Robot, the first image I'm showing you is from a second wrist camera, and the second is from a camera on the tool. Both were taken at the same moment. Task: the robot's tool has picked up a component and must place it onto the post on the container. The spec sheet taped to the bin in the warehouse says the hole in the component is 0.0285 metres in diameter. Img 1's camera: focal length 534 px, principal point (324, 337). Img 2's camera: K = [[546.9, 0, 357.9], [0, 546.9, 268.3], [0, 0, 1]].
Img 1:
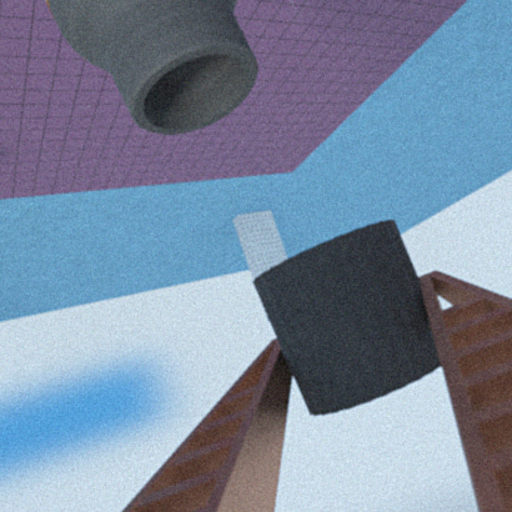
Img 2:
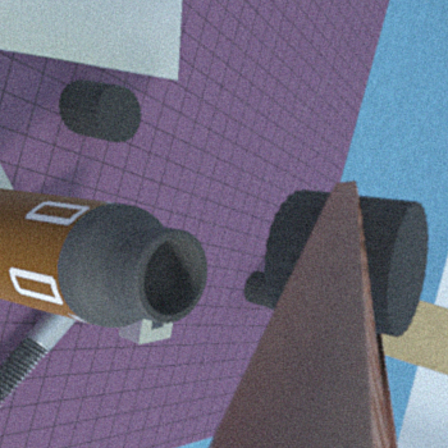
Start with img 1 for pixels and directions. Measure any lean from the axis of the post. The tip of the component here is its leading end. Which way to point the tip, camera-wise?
Away from the camera.
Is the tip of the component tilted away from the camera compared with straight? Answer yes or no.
no
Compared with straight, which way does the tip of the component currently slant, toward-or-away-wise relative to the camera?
Toward the camera
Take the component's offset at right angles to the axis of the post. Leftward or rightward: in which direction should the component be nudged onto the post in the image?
Leftward
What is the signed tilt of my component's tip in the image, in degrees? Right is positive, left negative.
3.2°
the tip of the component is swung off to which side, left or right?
right
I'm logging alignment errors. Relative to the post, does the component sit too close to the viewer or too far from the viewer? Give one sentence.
It sits too far from the viewer.
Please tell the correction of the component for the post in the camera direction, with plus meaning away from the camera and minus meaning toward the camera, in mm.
-8 mm
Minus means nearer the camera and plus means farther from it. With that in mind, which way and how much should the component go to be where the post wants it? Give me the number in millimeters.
-8 mm
